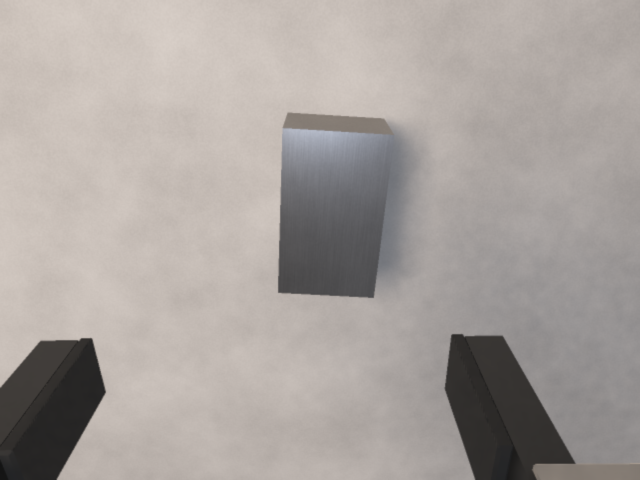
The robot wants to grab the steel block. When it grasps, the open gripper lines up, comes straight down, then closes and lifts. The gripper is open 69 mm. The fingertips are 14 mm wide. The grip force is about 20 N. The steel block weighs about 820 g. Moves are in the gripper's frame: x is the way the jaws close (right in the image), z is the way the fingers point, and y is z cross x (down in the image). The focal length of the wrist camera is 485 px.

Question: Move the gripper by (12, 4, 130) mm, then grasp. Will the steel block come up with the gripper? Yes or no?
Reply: Yes
